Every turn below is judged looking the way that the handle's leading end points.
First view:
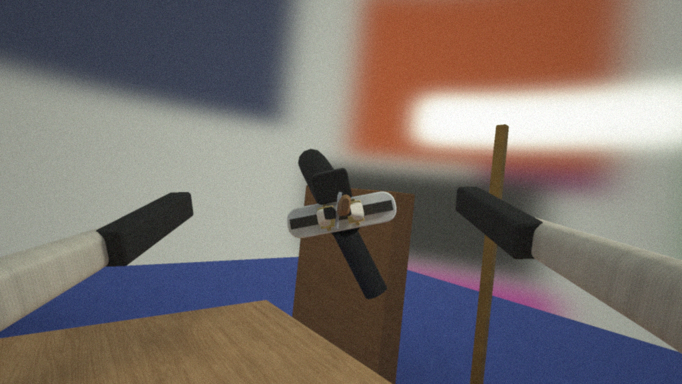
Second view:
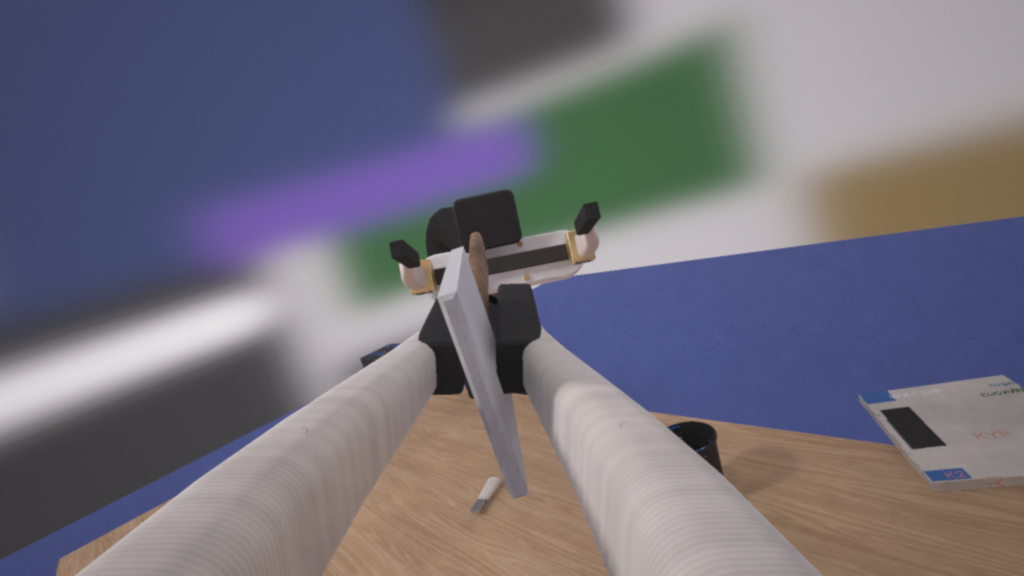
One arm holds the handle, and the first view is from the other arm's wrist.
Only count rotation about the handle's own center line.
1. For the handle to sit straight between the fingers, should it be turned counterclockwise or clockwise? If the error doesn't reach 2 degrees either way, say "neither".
Clockwise

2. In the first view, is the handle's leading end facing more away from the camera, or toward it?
Toward

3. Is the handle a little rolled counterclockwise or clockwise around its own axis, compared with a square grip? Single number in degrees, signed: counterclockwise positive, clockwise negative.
17
